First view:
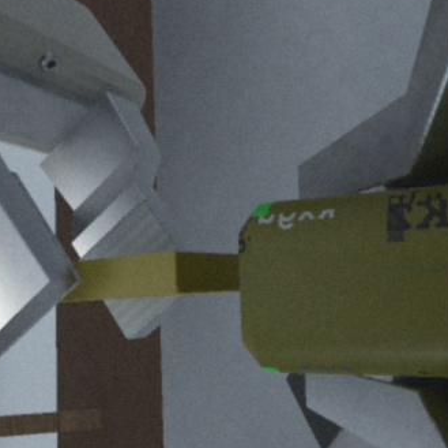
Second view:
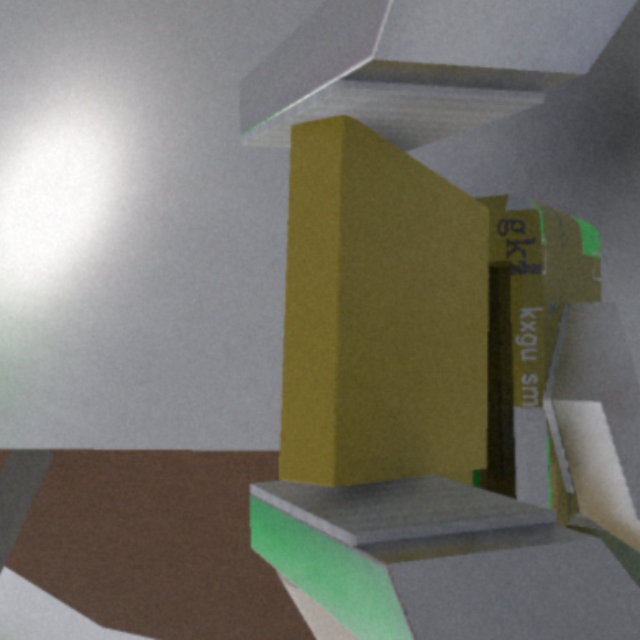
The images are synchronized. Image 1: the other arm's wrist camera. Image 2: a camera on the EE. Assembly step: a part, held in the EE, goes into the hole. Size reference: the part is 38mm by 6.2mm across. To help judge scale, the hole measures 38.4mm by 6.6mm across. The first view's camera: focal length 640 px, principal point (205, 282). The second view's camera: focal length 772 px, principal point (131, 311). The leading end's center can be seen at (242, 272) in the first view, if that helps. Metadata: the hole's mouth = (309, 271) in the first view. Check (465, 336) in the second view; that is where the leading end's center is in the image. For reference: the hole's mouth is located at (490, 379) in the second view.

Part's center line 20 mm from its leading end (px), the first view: (149, 279)
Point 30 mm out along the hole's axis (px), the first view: (138, 279)
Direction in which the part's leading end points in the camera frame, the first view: [0.83, -0.06, -0.55]
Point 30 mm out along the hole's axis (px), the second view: (426, 397)
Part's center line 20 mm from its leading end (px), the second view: (413, 322)
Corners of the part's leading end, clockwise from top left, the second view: (446, 213), (489, 208), (487, 468), (442, 463)
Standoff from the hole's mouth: 14.0 mm
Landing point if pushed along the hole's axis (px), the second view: (492, 333)
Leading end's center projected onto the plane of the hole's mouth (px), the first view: (323, 268)
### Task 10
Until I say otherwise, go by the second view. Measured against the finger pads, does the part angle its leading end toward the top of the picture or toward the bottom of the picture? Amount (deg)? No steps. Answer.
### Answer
7 deg down
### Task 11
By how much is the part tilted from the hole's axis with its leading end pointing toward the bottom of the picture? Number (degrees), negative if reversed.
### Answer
7
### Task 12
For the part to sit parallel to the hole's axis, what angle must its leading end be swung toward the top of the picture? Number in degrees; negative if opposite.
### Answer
7
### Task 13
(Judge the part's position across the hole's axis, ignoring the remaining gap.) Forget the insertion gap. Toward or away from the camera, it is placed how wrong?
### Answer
Too much toward the camera
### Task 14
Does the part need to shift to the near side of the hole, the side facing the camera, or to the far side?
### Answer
far
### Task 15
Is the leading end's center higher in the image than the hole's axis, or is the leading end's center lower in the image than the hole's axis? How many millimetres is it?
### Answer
7.3 mm higher
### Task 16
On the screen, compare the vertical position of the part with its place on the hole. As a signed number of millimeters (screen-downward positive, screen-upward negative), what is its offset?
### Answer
-7.3 mm
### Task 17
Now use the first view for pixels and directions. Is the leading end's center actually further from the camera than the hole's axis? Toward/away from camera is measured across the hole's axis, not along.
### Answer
Yes
